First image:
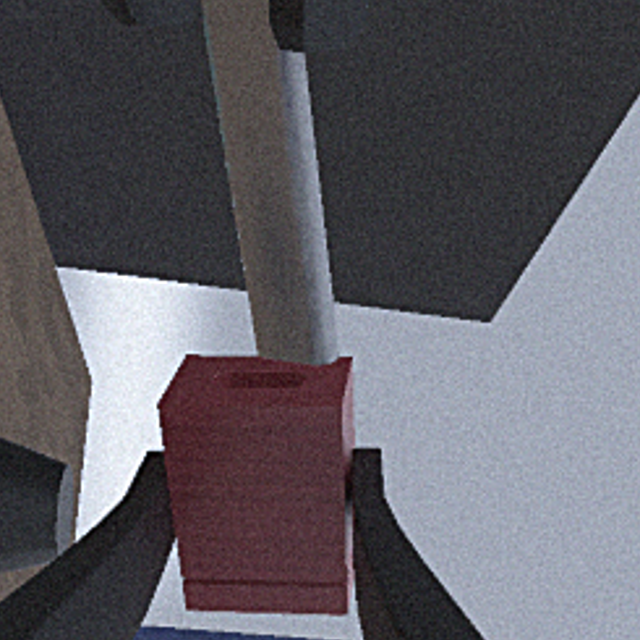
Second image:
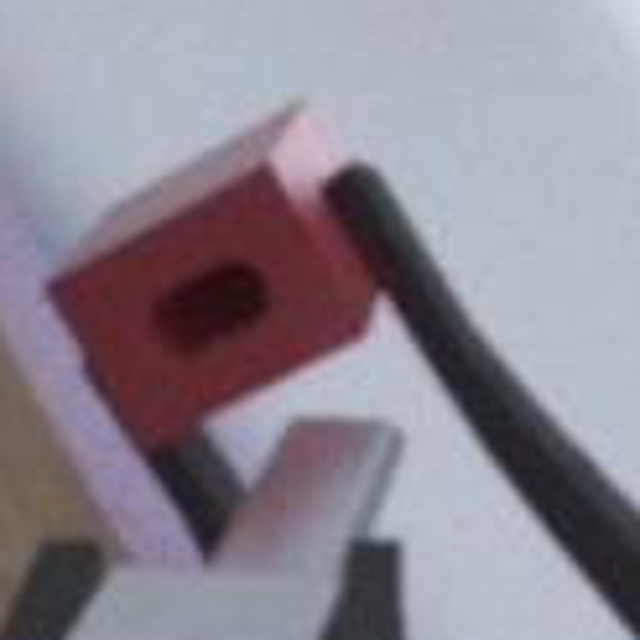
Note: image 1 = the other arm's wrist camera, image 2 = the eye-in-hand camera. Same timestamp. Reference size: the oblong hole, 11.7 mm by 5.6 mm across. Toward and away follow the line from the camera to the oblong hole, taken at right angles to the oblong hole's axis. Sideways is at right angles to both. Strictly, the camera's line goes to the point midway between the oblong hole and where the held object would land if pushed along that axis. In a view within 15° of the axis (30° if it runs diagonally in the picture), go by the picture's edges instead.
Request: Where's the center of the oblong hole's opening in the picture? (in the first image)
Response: [259, 379]
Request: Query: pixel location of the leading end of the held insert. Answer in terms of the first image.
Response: [298, 356]
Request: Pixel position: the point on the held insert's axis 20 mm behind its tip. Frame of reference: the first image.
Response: [270, 162]
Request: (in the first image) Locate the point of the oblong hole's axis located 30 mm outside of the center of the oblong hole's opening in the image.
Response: [239, 118]
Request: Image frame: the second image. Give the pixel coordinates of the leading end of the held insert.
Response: [344, 440]
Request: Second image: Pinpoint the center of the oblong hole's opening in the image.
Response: [204, 311]
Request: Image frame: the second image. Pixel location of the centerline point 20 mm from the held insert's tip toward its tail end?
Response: [298, 538]
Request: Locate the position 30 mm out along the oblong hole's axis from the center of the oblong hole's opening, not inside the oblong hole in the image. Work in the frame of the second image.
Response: [137, 427]
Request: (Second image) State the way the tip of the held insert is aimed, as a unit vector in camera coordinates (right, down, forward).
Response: [0.12, -0.51, 0.85]
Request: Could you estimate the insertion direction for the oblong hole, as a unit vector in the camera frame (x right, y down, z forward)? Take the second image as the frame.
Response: [0.05, -0.48, 0.87]
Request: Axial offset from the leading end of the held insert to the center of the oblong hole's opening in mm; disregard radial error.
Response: 8.0 mm
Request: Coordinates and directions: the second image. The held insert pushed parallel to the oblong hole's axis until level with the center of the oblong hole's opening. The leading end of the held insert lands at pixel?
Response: [353, 409]
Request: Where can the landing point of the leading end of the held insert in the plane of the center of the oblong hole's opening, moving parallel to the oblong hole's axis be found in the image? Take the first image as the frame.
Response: [301, 423]
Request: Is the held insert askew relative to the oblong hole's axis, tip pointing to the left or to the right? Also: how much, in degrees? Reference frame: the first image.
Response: 5 degrees right
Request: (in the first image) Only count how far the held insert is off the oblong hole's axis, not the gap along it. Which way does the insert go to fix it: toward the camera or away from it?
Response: Away from the camera, 14.0 mm.
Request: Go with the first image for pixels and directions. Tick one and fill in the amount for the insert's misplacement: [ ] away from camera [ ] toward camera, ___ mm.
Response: Toward camera, 14.0 mm
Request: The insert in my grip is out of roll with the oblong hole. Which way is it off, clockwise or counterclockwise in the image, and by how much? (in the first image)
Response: Clockwise, by 28°.
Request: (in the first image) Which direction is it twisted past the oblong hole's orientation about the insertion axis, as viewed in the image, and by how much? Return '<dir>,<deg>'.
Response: clockwise,28
